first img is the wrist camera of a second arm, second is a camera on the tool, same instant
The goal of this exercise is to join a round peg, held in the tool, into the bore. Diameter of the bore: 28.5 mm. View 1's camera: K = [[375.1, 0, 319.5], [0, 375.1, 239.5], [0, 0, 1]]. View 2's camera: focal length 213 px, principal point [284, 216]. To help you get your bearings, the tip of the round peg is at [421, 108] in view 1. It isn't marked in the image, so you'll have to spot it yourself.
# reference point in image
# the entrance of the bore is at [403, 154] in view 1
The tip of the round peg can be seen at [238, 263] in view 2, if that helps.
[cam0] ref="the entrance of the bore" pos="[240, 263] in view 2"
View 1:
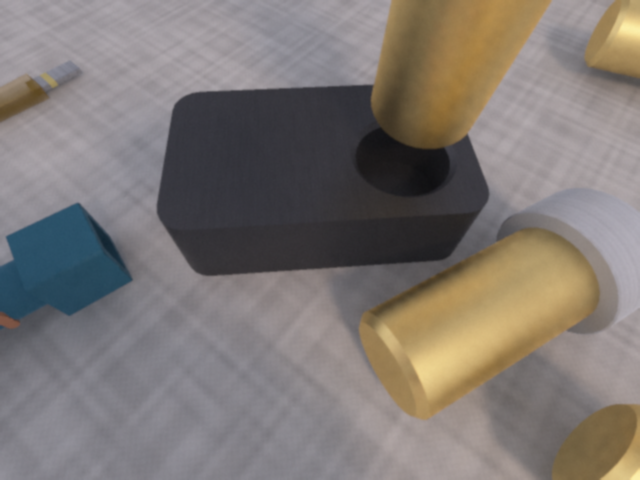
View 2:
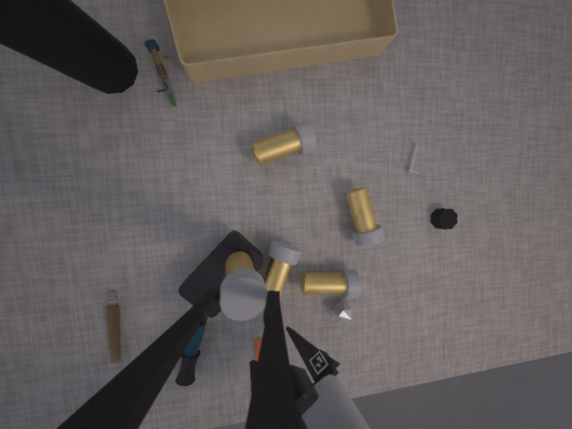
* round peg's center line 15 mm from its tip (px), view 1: [438, 65]
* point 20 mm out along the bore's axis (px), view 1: [420, 99]
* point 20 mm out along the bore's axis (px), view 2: [239, 268]
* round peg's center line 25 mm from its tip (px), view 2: [240, 273]
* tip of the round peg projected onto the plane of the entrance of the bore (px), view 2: [239, 259]
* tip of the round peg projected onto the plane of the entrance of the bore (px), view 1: [410, 145]
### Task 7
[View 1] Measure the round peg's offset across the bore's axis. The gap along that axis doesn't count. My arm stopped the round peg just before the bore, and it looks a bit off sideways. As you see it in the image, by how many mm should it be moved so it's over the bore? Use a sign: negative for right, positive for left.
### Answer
+1.1 mm
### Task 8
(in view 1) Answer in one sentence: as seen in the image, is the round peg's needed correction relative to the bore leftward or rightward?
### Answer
Its needed correction is leftward.
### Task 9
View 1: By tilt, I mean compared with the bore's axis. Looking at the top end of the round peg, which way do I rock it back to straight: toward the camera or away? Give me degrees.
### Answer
Away from the camera, 9°
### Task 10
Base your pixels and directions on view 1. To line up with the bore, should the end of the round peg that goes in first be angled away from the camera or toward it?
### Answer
toward
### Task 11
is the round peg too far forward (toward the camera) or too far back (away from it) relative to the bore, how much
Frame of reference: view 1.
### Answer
too far back, 4.3 mm
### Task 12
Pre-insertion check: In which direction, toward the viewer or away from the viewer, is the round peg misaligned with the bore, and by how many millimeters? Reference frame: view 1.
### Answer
Away from the viewer, 4.3 mm
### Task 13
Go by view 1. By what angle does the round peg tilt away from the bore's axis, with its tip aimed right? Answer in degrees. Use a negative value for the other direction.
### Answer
-3
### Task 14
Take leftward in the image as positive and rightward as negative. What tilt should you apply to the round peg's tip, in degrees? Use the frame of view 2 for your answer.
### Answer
-8°
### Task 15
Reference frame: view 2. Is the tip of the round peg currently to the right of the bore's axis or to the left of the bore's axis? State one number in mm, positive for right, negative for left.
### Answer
-1.5
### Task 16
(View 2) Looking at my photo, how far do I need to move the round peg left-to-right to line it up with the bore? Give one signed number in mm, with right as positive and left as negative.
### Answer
+1.5 mm
